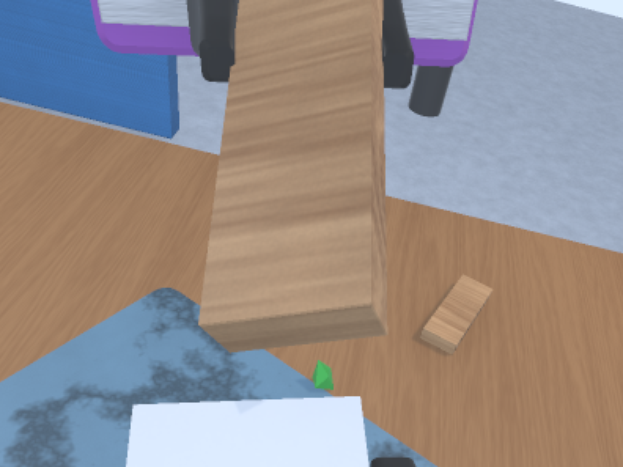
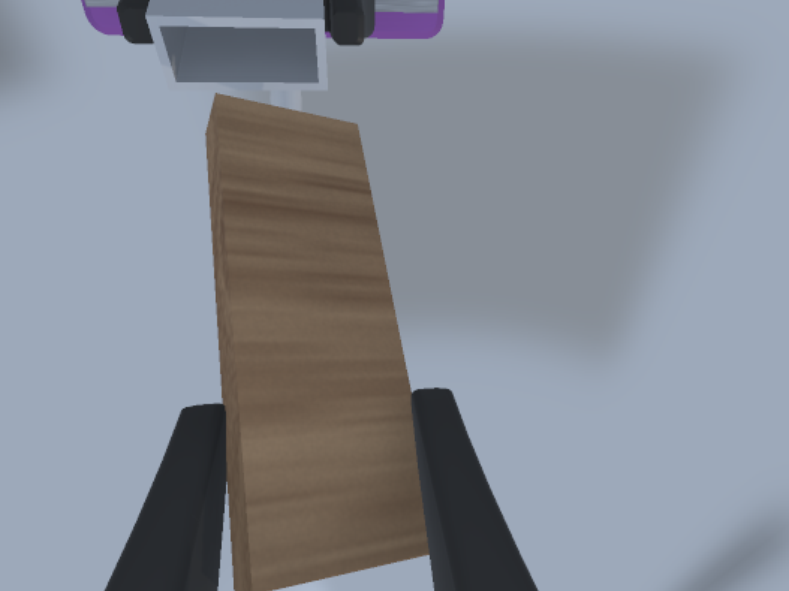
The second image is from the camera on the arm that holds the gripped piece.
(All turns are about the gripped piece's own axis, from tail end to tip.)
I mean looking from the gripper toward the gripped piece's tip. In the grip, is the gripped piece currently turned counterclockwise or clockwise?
clockwise
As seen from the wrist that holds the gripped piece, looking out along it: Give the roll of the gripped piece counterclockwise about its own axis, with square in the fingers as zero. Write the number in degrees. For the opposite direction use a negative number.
-22
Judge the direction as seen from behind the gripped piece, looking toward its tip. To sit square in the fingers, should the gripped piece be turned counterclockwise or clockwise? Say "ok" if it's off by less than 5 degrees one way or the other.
counterclockwise
